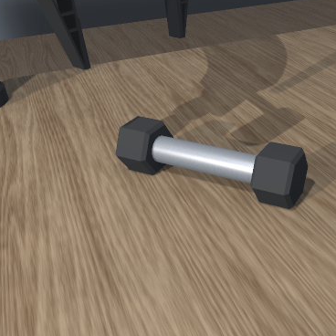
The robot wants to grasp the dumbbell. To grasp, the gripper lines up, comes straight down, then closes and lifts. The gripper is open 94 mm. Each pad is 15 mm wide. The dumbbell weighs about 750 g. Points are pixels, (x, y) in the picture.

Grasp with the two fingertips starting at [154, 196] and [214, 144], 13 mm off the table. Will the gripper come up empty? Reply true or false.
false
